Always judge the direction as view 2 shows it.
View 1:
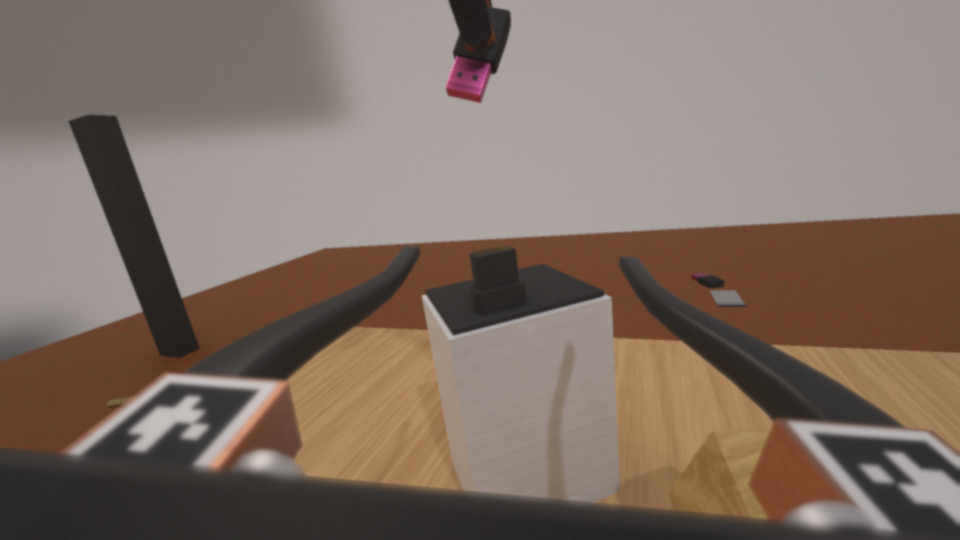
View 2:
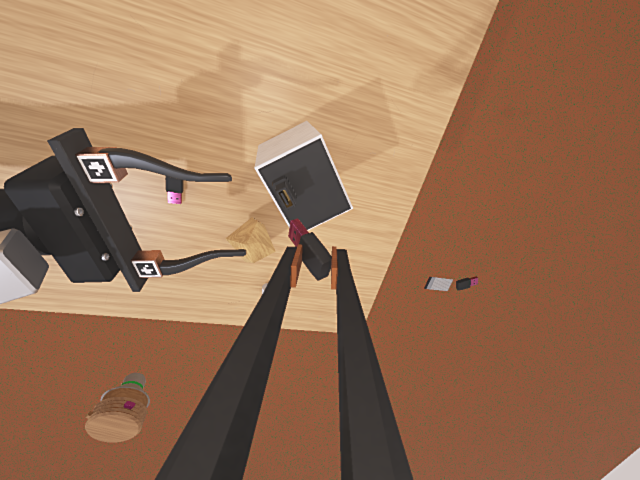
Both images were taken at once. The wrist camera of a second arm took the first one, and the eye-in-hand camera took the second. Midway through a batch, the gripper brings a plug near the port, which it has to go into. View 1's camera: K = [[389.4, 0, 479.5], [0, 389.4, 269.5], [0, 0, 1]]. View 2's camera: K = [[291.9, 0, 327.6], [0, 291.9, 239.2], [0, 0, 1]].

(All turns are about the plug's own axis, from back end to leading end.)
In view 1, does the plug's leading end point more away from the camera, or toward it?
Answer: toward

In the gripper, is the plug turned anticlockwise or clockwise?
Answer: clockwise
